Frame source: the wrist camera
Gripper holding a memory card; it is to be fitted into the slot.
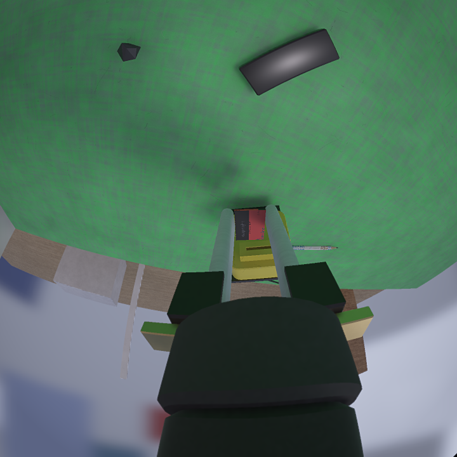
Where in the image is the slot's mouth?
(259, 247)
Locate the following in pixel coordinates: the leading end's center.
(249, 239)
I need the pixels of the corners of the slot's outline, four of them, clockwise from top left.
(246, 247), (273, 245), (273, 247), (246, 250)
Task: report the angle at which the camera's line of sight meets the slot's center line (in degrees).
32.1
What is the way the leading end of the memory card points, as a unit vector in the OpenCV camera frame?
[0.07, 0.74, 0.67]
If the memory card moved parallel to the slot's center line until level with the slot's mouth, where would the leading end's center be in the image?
(250, 246)
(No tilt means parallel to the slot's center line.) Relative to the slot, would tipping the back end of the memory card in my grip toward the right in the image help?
No
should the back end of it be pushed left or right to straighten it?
left
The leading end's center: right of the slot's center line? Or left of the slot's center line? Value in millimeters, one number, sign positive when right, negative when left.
-8.6
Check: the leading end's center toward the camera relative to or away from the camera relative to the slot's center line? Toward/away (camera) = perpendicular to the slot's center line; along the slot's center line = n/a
Away
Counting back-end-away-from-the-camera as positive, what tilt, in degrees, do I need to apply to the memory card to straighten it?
-9.4 degrees
